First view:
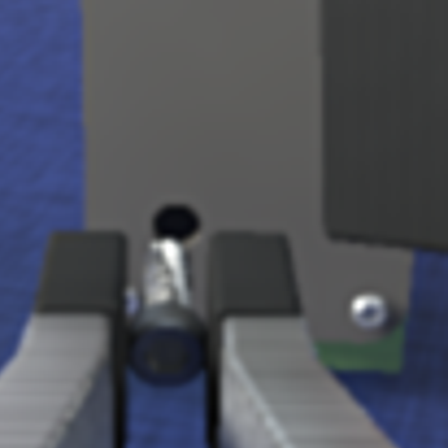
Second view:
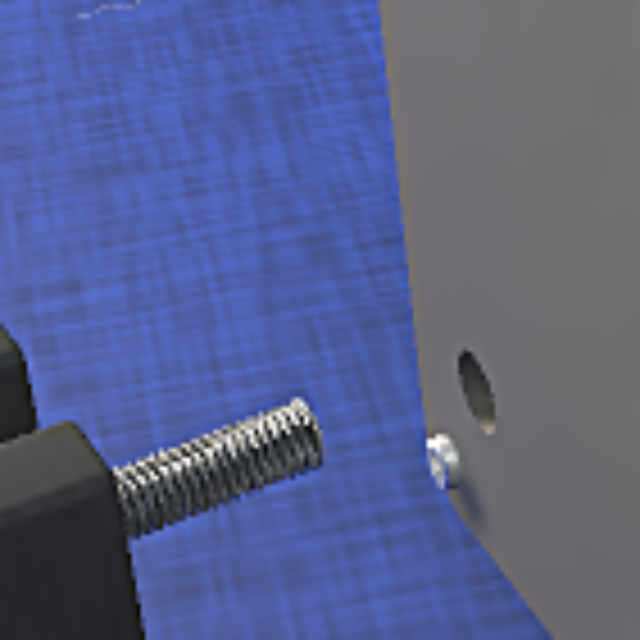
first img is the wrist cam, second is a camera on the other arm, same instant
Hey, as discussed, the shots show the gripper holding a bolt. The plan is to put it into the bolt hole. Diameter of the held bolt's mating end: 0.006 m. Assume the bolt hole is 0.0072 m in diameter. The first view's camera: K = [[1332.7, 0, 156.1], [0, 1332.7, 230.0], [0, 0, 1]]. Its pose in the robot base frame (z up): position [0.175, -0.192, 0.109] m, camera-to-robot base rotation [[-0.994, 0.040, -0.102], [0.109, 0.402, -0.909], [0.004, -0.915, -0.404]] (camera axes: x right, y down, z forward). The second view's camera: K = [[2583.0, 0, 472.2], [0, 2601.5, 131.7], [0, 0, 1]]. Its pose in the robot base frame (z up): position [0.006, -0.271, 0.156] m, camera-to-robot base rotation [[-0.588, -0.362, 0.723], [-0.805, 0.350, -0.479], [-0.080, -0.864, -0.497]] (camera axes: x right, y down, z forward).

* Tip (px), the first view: [167, 260]
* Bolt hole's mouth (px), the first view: [176, 226]
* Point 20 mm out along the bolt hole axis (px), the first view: [165, 287]
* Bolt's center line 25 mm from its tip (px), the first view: [167, 351]
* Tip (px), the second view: [310, 432]
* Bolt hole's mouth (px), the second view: [477, 391]
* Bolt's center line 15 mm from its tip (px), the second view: [138, 499]
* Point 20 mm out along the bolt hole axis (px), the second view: [251, 468]
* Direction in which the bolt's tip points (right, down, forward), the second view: [0.87, -0.30, 0.39]
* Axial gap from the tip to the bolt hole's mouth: 14.7 mm
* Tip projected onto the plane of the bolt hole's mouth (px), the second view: [475, 376]
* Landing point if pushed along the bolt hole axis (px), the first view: [175, 217]
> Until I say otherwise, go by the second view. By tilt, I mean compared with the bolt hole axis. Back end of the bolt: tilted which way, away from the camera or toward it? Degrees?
Toward the camera, 3°
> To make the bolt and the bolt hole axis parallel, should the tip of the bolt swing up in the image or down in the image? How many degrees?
Down, 2 deg
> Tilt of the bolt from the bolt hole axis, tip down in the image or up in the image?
Up
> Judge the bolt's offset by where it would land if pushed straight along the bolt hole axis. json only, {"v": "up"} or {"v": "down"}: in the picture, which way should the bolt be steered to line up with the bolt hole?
{"v": "down"}
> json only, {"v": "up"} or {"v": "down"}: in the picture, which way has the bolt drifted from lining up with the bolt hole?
{"v": "up"}
